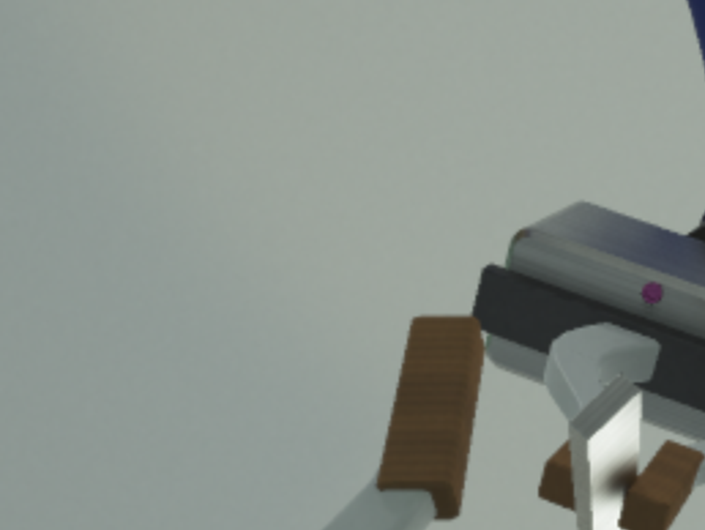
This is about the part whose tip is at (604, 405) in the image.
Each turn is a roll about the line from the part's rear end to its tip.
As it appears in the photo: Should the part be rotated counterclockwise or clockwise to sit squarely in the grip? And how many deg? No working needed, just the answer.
Counterclockwise, 21.0°
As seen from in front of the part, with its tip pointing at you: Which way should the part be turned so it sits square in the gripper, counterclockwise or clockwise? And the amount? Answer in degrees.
Counterclockwise, 21.0°
